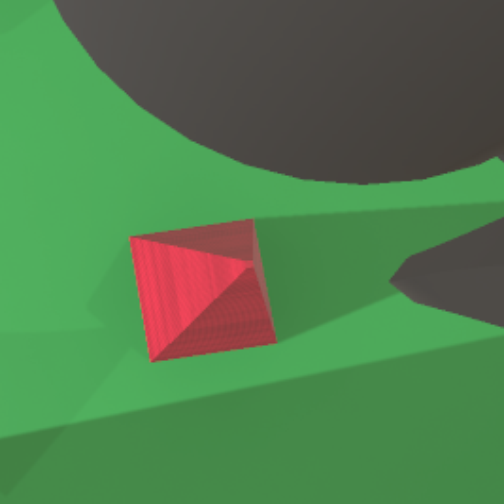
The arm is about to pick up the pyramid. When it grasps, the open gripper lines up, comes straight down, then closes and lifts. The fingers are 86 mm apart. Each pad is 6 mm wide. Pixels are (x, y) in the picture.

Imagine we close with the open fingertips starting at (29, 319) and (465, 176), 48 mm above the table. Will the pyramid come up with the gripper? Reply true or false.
false
